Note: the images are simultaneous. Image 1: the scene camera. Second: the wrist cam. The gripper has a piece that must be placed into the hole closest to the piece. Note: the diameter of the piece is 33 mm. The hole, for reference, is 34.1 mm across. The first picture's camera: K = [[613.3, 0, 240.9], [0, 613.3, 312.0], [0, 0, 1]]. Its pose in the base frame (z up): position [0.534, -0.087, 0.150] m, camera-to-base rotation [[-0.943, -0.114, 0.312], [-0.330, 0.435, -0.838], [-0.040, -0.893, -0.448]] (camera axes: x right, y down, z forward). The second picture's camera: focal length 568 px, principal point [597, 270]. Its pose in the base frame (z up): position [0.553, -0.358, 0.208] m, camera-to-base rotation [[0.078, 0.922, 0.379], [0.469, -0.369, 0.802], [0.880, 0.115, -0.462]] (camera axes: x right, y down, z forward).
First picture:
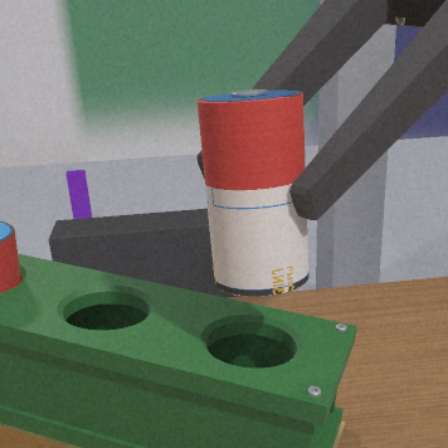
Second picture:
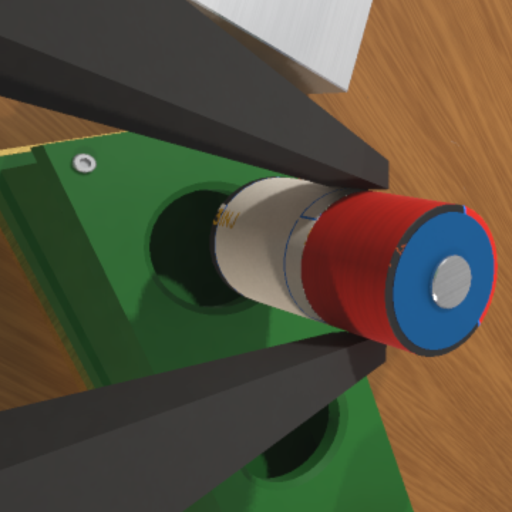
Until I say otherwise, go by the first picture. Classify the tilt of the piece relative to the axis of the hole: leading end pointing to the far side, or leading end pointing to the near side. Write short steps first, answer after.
If it were straight, the piece would be seen about 65° from end-on
It's seen about 69° from end-on
Its back end leans 69 - 65 = 4° to the far side, so its leading end points to the near side
=> near side
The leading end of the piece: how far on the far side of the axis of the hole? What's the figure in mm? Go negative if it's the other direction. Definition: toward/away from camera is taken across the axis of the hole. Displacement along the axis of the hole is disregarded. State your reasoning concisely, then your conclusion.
The first picture: leading end at [261, 279], hole at [251, 339]
The second picture: leading end at [276, 239], hole at [223, 248]
Let g be the gap along the axis, d the offset away from the first picture's camera, and s the offset to the right in the first picture
s ≈ 1.9 mm
In the first picture it looks 21.4 mm out along the axis: 0.86 g + 0.51 d = 21.4
In the second picture it looks 11.7 mm out along the axis: 0.45 g - 0.72 d - 0.52 s = 11.7
Solving: g = 25.8 mm, d = -1.5 mm
=> -1.5
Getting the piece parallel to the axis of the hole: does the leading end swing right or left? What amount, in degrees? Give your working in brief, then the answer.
Leading end at [261, 279]
50 mm back along its center line: [252, 131]
If it were straight, that would be at [273, 134]
The difference has a component of 21.6 px left
At about 3.18 px/mm, that's 21.6 / 3.18 = 6.8 mm
Its back end leans asin(6.8 / 50) = 8° that way, so its leading end points right
=> left, 8 degrees
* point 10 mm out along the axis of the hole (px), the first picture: [253, 316]
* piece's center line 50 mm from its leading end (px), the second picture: [412, 272]
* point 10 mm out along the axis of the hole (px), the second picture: [242, 248]
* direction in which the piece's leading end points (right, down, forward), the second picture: [-0.87, -0.17, 0.47]
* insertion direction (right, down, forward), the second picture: [-0.87, -0.02, 0.50]
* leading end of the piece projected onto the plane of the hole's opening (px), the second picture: [223, 240]
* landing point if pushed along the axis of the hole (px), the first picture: [256, 342]
